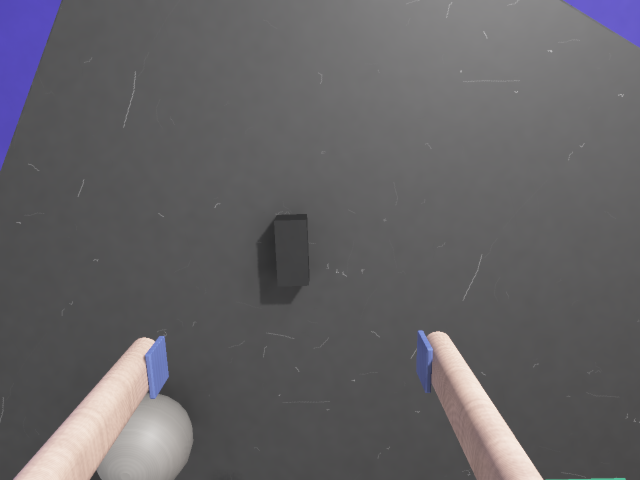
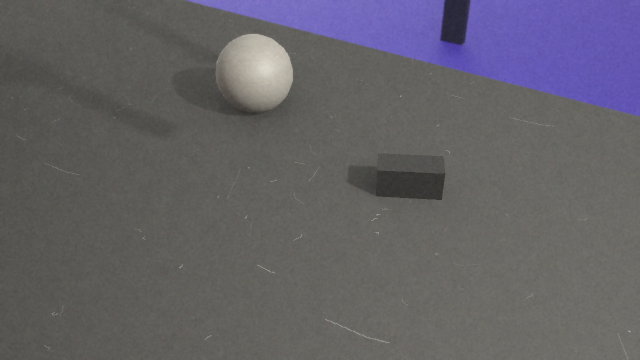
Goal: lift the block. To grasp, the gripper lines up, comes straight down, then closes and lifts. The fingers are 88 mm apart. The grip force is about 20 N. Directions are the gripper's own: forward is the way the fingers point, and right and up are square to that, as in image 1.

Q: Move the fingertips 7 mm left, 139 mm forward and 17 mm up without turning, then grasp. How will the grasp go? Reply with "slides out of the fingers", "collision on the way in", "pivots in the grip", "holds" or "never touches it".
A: holds
